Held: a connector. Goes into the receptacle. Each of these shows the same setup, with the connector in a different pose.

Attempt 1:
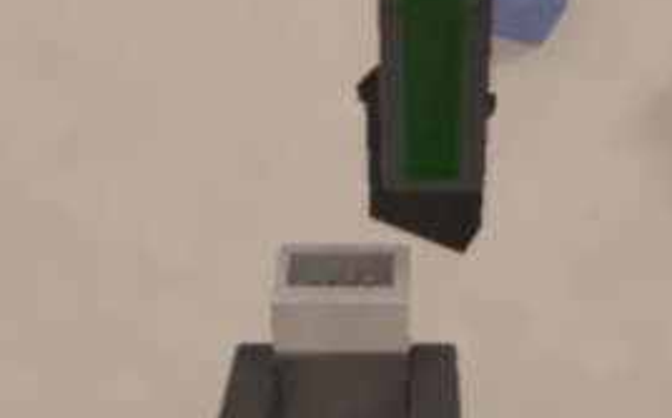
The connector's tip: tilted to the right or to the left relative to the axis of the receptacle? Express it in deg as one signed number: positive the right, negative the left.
0
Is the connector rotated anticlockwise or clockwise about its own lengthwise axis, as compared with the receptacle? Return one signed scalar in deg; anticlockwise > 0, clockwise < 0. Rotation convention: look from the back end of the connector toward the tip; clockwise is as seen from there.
-28
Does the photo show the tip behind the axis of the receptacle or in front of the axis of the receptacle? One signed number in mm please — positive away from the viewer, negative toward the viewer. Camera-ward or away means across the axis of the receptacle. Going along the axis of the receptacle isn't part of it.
0.1
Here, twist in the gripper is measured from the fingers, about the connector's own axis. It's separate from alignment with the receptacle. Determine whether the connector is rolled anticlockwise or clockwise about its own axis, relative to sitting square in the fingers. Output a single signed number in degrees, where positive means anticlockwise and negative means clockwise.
-28
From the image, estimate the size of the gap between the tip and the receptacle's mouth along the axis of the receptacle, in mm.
5.9

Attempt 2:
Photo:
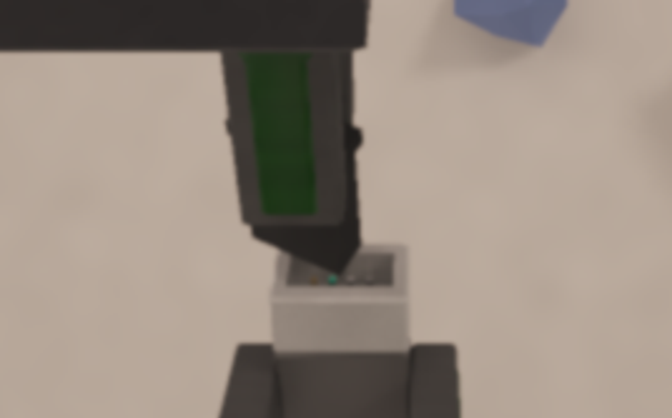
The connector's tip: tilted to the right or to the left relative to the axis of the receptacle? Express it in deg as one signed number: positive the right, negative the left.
1
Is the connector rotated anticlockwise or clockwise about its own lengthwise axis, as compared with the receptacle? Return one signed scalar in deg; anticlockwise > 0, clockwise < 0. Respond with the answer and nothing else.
-27
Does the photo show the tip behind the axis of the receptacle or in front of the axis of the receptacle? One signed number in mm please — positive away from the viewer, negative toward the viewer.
1.5
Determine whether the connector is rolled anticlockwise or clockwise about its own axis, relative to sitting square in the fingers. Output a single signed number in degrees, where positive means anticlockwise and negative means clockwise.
-27
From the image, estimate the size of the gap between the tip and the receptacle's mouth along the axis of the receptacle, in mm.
2.8

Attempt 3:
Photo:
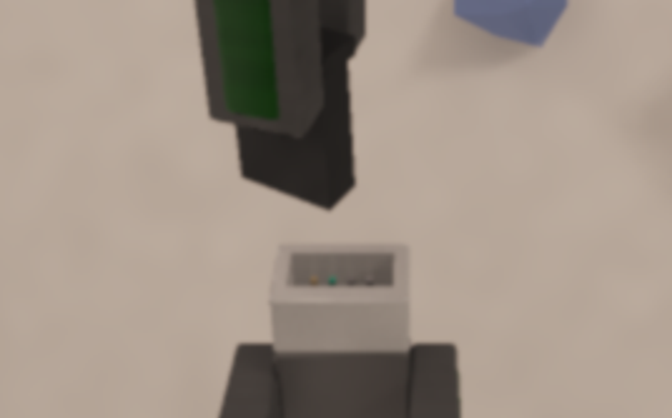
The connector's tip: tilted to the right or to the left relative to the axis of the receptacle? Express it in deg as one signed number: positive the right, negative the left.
0
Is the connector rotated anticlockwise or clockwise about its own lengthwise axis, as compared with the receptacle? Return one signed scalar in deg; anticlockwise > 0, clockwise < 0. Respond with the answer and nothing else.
-30
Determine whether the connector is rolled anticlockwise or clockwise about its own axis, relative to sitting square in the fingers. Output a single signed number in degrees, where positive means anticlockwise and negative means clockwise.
-15
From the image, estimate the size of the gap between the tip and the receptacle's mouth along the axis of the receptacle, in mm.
12.0

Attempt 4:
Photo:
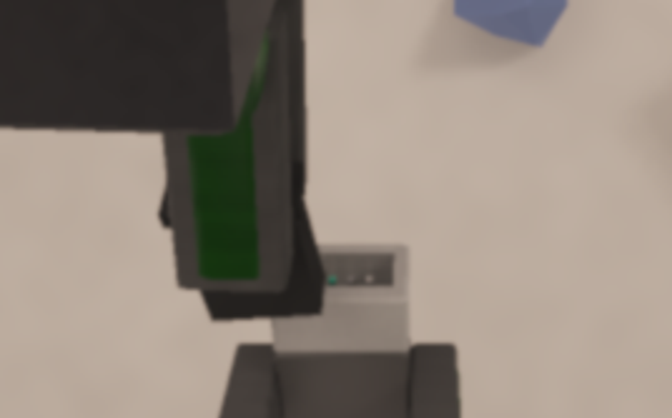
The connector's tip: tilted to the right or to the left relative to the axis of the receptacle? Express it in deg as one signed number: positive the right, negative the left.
7
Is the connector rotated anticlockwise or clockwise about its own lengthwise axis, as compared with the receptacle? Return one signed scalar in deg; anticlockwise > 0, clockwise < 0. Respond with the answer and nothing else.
0
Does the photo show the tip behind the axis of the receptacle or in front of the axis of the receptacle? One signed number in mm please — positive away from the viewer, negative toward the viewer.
-4.7
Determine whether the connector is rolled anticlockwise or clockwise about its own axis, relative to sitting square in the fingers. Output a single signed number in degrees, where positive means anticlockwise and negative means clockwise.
-1
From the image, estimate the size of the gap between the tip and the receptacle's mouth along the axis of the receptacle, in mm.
1.9

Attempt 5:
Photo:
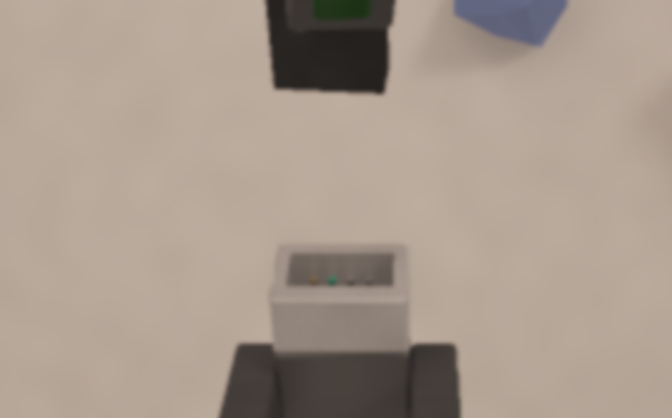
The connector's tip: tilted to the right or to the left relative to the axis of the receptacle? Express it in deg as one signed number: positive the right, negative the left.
0
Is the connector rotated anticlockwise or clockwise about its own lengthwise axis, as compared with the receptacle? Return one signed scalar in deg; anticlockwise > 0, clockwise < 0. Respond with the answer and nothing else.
-4
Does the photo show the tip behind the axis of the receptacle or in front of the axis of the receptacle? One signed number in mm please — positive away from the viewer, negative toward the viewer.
4.2
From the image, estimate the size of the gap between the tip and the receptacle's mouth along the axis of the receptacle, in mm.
21.7

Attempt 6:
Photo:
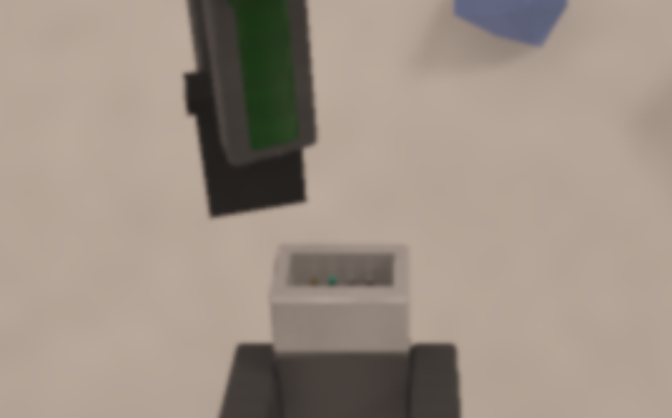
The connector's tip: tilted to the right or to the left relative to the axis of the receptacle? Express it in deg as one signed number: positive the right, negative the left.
0
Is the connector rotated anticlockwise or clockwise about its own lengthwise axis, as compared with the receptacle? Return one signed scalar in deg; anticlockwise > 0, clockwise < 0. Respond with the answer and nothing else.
14
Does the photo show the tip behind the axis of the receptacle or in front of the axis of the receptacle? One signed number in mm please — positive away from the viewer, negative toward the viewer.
11.8
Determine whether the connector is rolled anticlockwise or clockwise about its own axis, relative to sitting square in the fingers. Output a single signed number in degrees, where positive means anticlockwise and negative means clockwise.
-9
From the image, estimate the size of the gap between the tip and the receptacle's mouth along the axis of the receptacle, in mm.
0.8

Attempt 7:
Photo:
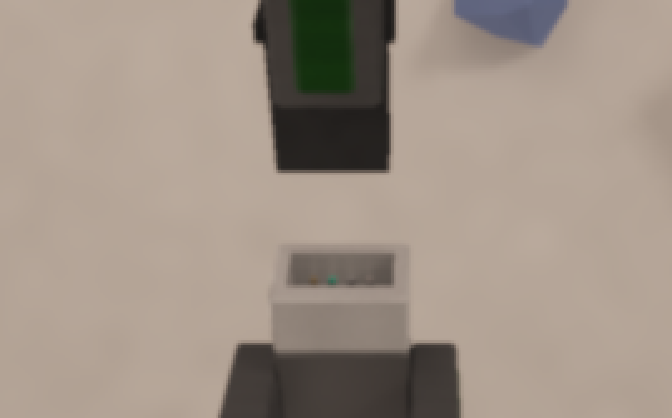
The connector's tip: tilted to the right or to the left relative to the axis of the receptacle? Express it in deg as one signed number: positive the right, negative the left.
0
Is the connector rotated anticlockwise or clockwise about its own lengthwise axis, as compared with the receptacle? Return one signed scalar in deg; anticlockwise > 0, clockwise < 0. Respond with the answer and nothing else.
0
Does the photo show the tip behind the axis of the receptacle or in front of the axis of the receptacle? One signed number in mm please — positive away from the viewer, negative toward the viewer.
-0.1
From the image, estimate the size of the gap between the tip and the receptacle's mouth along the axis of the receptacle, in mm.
15.3
